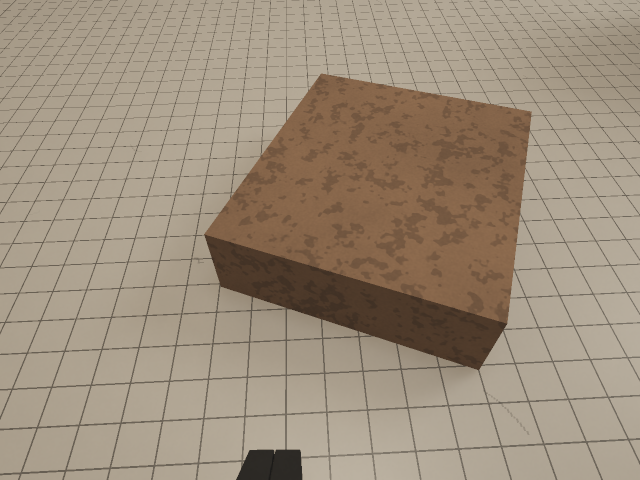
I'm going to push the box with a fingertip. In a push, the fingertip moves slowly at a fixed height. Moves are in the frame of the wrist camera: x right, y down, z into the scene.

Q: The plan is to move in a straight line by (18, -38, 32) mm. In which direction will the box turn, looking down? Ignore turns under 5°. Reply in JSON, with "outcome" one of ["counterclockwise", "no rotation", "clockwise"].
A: {"outcome": "no rotation"}

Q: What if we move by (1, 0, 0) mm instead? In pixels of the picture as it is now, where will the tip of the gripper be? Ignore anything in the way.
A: (277, 471)

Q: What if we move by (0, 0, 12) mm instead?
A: (280, 444)

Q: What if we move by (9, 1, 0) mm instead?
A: (319, 476)
